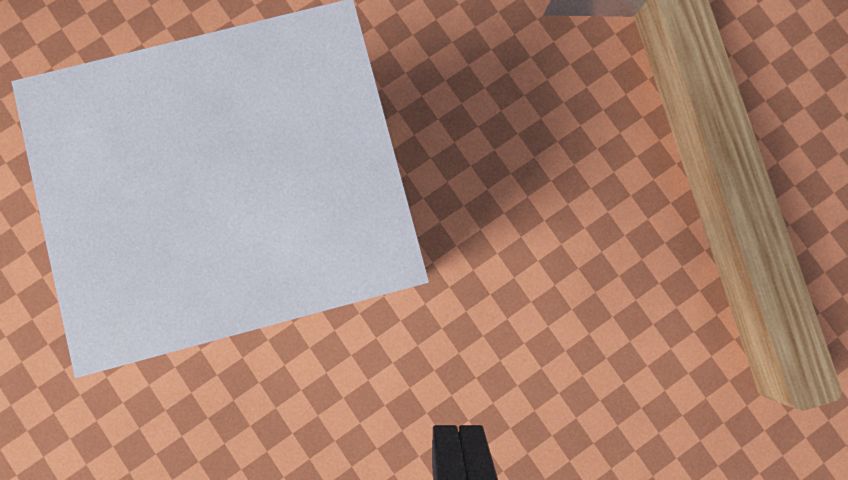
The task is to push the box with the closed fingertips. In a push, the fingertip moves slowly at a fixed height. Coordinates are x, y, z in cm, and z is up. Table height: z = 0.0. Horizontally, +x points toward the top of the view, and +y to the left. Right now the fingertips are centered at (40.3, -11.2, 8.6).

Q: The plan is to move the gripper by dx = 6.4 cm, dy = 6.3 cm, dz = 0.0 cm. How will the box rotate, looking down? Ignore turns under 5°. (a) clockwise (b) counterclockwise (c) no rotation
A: c
